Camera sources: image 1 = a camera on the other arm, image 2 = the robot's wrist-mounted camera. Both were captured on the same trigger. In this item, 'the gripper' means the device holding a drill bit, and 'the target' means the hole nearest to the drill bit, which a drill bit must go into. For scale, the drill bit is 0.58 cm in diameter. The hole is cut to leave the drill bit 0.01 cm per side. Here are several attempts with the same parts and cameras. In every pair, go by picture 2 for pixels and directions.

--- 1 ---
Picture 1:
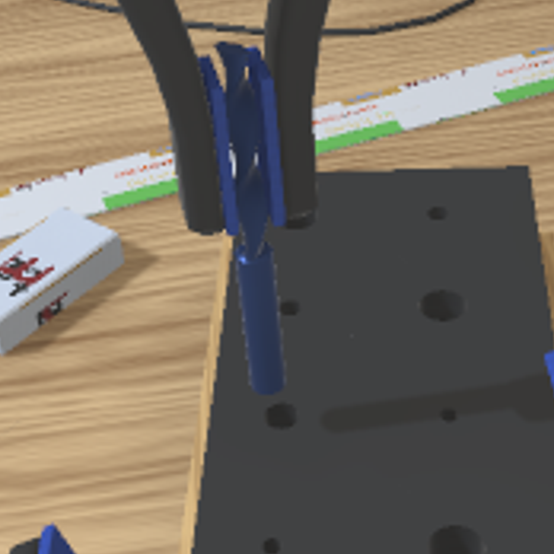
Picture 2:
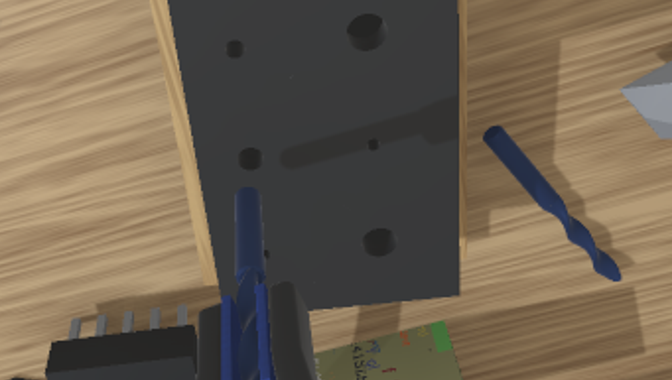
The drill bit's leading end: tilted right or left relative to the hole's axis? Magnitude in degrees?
right, 0.2°
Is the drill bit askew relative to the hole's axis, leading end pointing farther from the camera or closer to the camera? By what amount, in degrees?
closer, 0.1°
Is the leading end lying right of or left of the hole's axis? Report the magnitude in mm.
left, 1 mm
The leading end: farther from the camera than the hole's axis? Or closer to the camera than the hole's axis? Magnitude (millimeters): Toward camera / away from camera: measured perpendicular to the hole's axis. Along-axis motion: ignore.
farther, 3 mm
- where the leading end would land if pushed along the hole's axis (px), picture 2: (246, 171)

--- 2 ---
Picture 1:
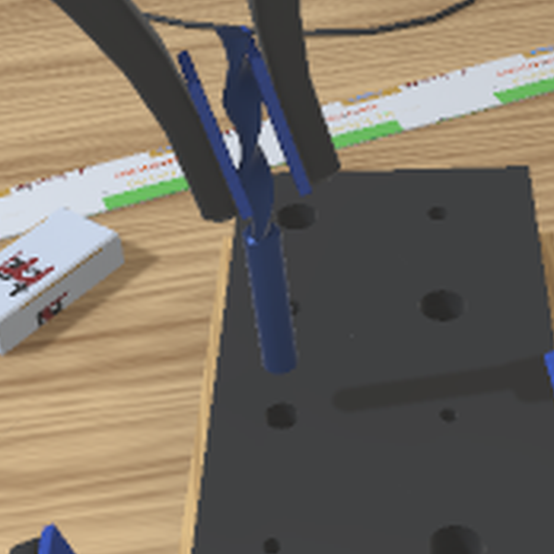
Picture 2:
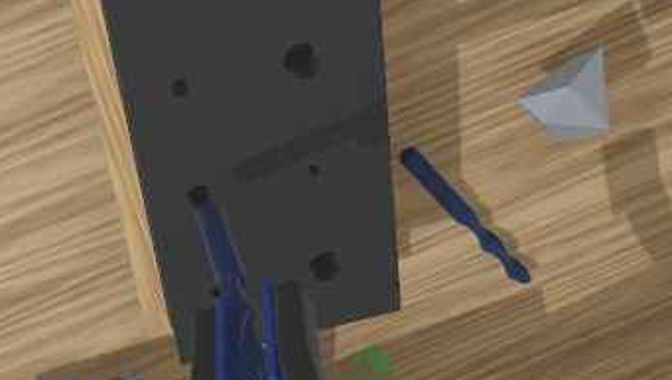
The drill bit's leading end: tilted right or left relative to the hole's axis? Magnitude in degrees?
right, 2.1°
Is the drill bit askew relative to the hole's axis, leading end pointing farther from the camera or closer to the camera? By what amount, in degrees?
closer, 0.2°
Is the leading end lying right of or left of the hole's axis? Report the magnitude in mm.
right, 1 mm
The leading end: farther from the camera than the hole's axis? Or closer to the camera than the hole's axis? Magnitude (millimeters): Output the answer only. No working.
closer, 2 mm
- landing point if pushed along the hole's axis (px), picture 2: (200, 190)

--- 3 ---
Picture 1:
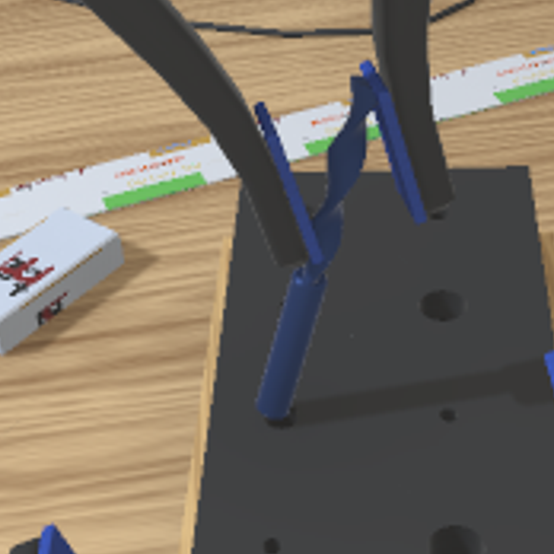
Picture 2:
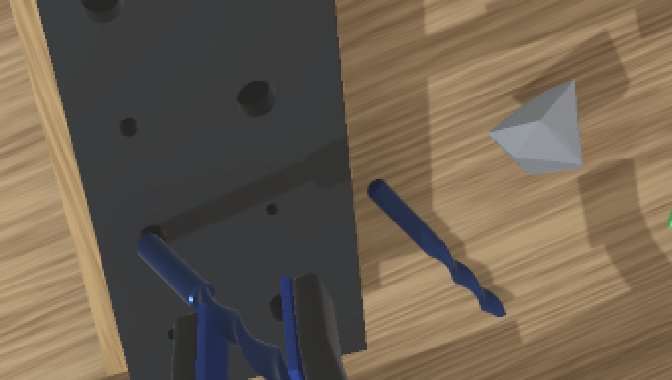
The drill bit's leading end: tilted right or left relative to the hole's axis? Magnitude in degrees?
left, 16.6°
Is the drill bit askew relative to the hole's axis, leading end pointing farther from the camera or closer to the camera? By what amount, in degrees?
farther, 4.3°
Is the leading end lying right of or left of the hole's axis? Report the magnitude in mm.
left, 2 mm
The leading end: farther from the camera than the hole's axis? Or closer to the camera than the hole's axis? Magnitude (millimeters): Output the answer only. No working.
0 mm
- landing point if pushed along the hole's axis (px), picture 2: (146, 240)

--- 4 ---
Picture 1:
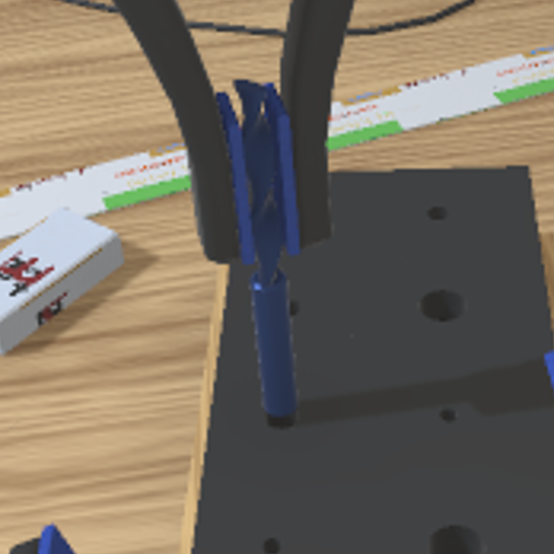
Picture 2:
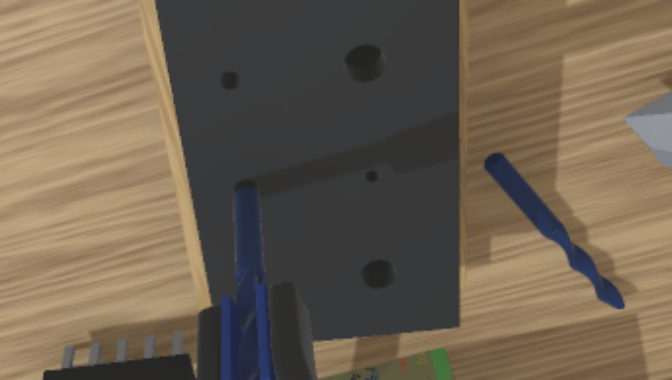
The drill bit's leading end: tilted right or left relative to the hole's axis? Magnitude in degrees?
0.0°
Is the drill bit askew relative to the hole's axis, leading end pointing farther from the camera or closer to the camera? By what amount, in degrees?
0.0°
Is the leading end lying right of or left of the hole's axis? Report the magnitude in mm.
0 mm
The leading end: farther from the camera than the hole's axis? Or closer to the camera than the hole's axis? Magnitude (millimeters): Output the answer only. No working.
0 mm
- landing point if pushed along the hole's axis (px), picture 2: (246, 190)

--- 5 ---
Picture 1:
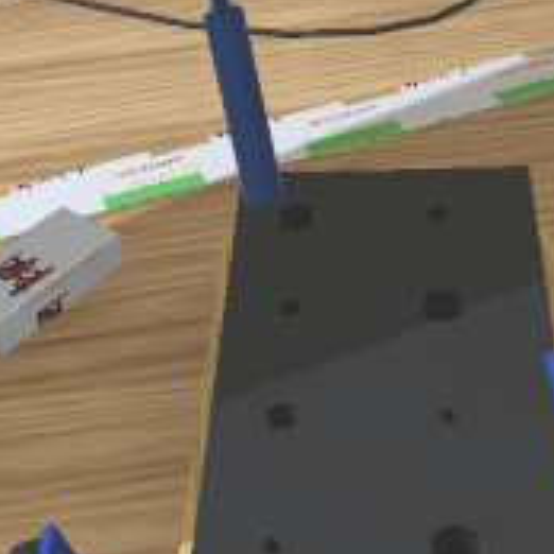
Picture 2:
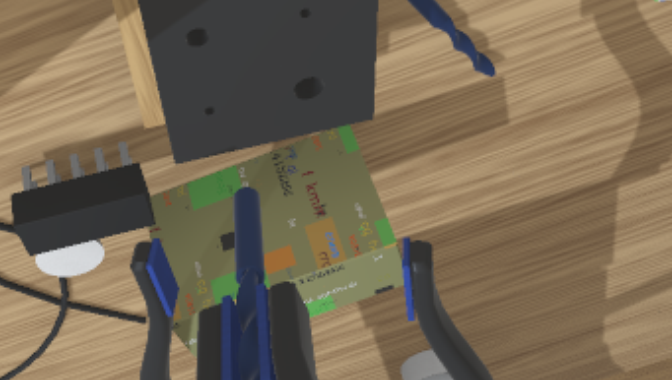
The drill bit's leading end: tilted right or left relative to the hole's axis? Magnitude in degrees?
right, 7.6°
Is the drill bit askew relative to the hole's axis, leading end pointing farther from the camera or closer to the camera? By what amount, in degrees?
farther, 20.0°
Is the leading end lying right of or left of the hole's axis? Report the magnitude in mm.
right, 1 mm
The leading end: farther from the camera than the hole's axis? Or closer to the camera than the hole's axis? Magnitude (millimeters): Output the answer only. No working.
farther, 4 mm
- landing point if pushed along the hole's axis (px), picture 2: (203, 48)

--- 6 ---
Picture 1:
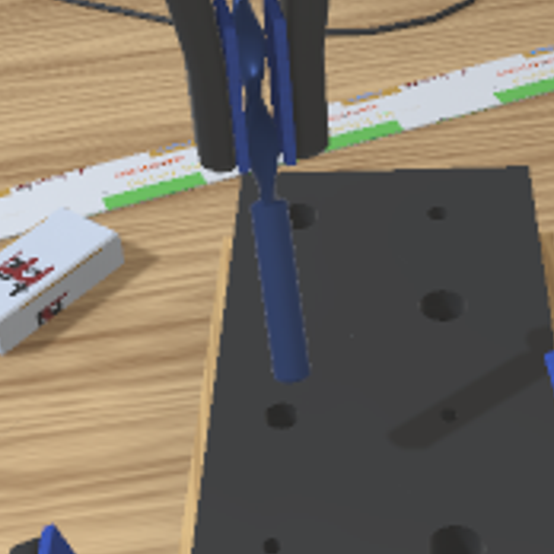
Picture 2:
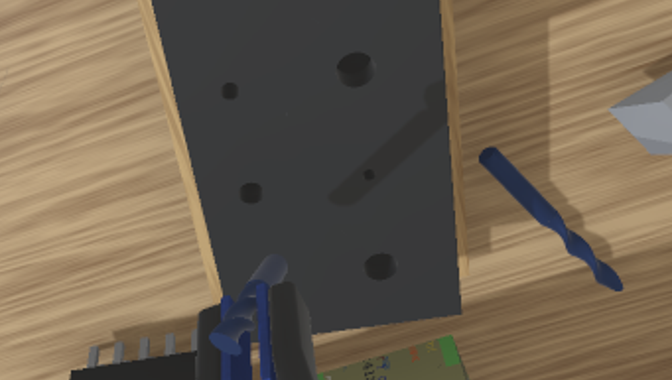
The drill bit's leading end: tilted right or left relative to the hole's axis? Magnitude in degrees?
right, 8.6°
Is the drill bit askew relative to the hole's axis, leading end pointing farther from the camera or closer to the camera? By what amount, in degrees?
farther, 28.0°
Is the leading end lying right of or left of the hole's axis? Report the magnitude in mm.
right, 4 mm
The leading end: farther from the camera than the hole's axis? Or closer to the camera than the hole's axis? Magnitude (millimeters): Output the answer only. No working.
farther, 8 mm
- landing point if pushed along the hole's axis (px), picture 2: (271, 221)
